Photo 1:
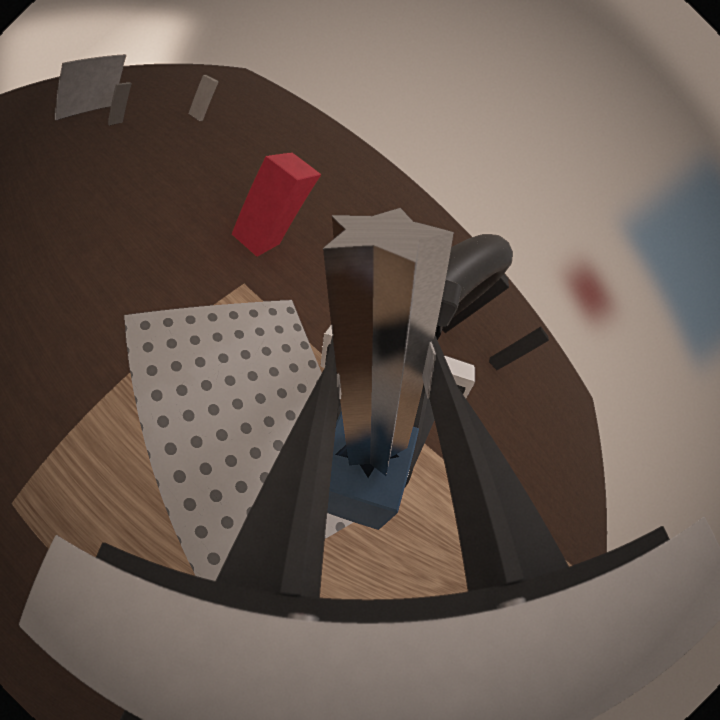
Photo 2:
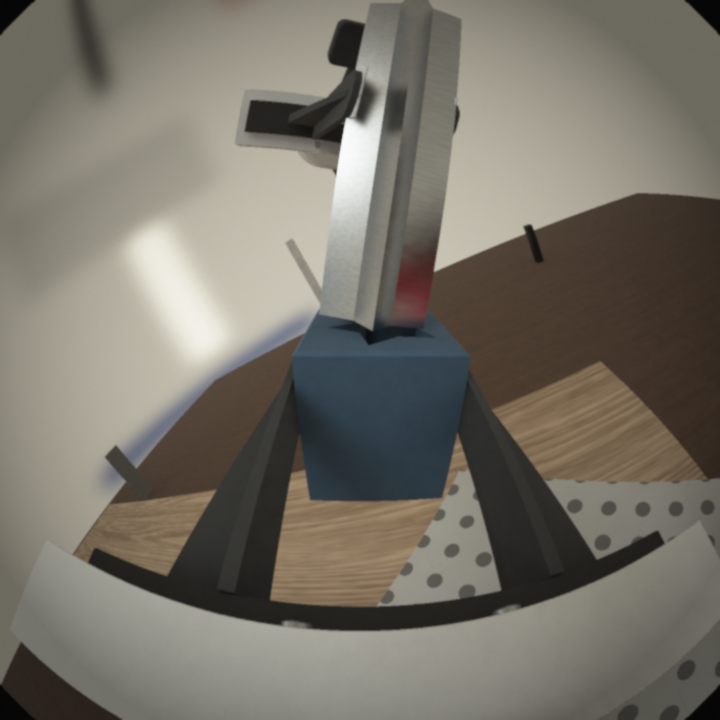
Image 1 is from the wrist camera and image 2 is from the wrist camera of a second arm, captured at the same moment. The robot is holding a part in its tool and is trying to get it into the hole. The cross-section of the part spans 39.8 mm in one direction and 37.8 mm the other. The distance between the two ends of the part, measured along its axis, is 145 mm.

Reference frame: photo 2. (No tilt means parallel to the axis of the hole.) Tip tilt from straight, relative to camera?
3° toward the camera.

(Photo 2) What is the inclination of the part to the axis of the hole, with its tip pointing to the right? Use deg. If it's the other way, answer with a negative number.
-8

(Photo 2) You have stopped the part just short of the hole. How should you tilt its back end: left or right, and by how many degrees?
Left, 8°

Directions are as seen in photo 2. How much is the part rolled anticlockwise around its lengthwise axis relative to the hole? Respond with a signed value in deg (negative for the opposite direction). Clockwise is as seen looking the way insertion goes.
17

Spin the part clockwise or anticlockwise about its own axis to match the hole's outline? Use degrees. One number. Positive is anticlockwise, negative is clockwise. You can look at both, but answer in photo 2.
-17

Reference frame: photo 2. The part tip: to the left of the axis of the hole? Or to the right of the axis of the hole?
Left
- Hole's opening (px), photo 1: (367, 446)
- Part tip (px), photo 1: (375, 448)
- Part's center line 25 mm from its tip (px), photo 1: (376, 430)
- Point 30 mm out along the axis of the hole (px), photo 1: (374, 425)
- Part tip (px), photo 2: (371, 317)
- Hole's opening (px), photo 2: (384, 327)
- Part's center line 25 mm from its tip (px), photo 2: (380, 254)
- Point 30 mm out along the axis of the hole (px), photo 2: (386, 250)
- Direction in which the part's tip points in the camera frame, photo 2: [-0.14, 0.93, 0.34]
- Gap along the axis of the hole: 3.6 mm
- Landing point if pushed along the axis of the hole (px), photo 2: (371, 326)
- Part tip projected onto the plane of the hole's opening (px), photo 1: (374, 450)
